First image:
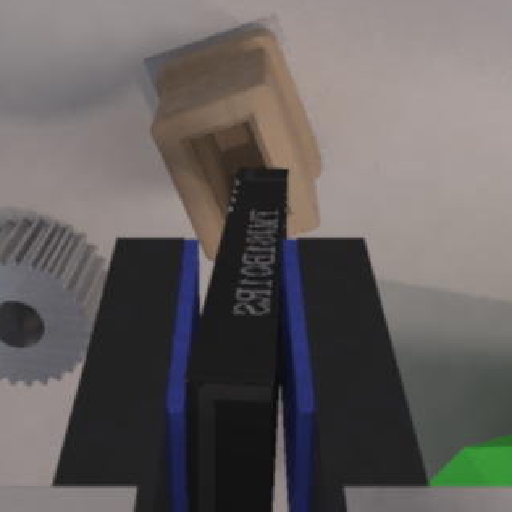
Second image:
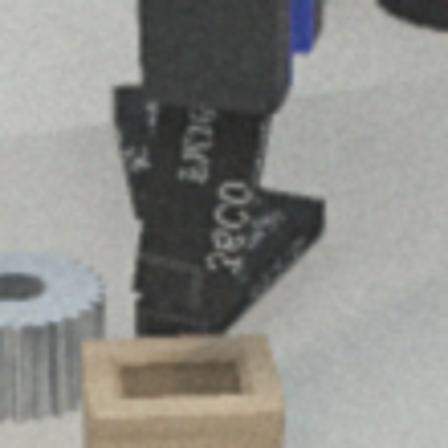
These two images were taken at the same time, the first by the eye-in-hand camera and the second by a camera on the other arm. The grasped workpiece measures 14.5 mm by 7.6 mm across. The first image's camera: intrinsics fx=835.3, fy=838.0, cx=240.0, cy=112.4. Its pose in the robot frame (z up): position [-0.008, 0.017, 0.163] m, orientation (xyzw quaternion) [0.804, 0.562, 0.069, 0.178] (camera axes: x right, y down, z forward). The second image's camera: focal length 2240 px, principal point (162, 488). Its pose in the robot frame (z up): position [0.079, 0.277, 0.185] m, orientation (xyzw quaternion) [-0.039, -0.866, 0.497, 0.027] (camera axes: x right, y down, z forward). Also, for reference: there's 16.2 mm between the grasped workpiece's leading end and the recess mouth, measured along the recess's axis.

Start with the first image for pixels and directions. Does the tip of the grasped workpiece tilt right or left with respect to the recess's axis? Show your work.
Tip at (263, 211)
50 mm back along its center line: (238, 390)
If it were straight, that would be at (265, 440)
The difference has a component of 28.7 px left
At about 10.16 px/mm, that's 28.7 / 10.16 = 2.8 mm
Its rear end leans asin(2.8 / 50) = 3° that way, so its tip points right
So: Right

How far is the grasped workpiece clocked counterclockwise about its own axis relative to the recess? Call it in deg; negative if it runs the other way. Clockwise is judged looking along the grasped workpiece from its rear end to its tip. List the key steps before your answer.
Across its tip, its midline runs from (239, 211) to (287, 212)
Matched to the recess, that would run from (240, 219) to (286, 204)
So it's rolled about 21° clockwise
So: -21

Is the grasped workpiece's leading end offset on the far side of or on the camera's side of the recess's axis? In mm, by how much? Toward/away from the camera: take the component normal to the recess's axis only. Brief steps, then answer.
The first image: tip at (263, 211), recess at (236, 177)
The second image: tip at (186, 293), recess at (181, 373)
Let g be the gap along the axis, d the offset away from the first image's camera, and s the offset to the right in the first image
s ≈ 4.5 mm
In the first image it looks 5.0 mm out along the axis: 0.41 g + 0.91 d - 0.03 s = 5.0
In the second image it looks 11.3 mm out along the axis: 0.85 g + 0.14 d - 0.5 s = 11.3
Solving: g = 16.2 mm, d = -1.7 mm
So: 1.7 mm to the camera's side

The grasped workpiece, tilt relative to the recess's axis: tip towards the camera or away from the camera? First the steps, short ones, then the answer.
Tip at (263, 211)
50 mm back along its center line: (238, 390)
If it were straight, that would be at (265, 440)
The difference has a component of 46.2 px towards the camera
At about 8.32 px/mm, that's 46.2 / 8.32 = 5.6 mm
Its rear end leans asin(5.6 / 50) = 6° that way, so its tip points away from the camera
So: Away
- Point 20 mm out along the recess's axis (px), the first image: (233, 232)
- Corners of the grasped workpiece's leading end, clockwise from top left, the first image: (239, 166), (288, 167), (287, 256), (239, 254)
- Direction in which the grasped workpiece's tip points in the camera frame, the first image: [0.08, -0.23, 0.97]
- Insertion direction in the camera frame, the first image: [0.02, -0.34, 0.94]
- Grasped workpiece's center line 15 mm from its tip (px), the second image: (201, 199)
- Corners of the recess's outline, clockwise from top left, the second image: (119, 356), (236, 352), (244, 390), (124, 394)
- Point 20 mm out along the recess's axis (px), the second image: (184, 254)
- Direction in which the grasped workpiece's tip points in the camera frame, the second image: [-0.14, 0.83, 0.54]
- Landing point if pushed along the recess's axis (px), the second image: (183, 390)
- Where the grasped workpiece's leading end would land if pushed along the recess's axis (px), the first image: (263, 169)
